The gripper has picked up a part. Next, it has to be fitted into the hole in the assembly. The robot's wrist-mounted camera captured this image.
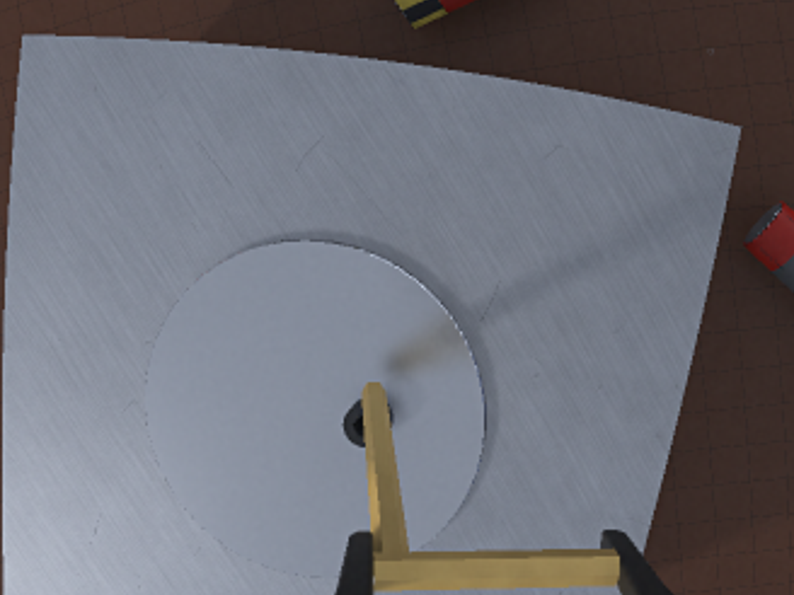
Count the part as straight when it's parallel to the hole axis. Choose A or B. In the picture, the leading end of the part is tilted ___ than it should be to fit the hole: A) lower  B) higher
B
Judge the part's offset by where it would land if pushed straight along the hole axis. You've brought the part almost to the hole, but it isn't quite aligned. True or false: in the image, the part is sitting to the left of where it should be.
False
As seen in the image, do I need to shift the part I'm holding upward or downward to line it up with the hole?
downward
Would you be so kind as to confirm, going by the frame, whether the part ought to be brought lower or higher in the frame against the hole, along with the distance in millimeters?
Lower, 9.2 mm
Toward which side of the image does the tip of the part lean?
Left
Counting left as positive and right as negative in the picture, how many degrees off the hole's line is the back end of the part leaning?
-13°
